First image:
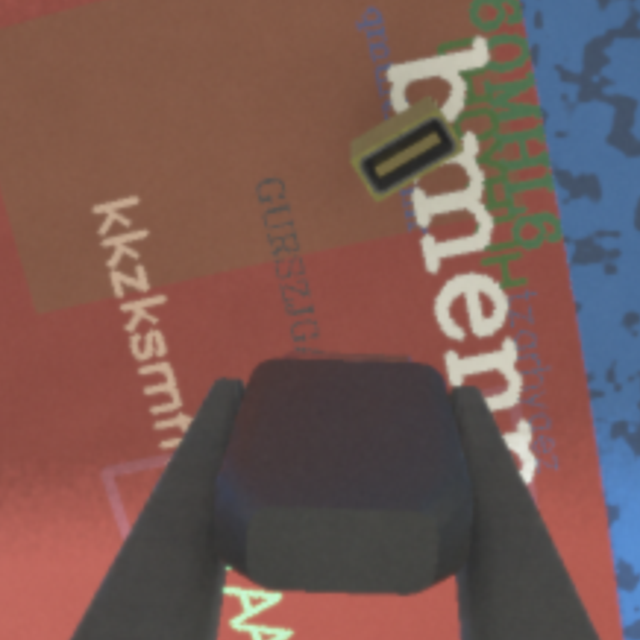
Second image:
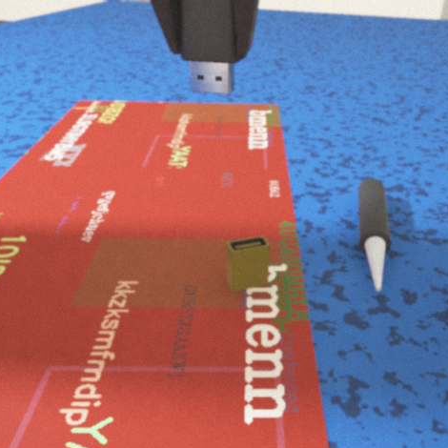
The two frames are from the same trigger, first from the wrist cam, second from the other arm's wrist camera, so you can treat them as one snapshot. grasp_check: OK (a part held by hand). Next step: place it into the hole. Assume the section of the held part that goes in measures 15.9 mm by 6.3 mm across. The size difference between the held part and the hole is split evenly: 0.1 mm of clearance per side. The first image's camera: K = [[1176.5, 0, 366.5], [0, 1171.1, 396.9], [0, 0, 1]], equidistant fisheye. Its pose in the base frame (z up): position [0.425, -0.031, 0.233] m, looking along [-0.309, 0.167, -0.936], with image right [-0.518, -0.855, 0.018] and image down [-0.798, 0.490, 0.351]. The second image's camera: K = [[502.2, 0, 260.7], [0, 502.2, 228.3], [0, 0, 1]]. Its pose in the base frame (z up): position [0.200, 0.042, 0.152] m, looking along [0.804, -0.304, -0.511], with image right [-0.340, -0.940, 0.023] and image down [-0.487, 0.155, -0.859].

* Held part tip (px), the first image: [347, 377]
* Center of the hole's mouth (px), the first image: [407, 155]
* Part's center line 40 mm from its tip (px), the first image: [343, 504]
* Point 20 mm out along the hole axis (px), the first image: [414, 173]
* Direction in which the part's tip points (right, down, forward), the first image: [-0.01, -0.30, 0.95]
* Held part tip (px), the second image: [212, 90]
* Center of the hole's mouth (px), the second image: [248, 243]
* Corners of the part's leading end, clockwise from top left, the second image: [189, 91], [195, 87], [235, 90], [230, 94]
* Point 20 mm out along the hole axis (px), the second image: [248, 206]
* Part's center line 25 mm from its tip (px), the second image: [211, 19]
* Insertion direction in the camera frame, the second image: [-0.02, 0.86, 0.51]
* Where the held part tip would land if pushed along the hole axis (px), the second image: [217, 258]
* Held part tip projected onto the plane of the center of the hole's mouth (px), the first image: [346, 238]
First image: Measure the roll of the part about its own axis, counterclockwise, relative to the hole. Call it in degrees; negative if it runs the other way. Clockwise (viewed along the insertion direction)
-33
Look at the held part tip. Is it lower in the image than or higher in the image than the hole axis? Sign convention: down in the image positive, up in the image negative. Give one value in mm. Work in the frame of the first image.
16
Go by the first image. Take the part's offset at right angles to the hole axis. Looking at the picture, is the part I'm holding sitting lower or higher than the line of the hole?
lower
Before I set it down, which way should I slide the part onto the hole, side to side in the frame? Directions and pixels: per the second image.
Right
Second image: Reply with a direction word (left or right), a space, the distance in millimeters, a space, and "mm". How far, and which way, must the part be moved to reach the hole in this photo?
right 15 mm
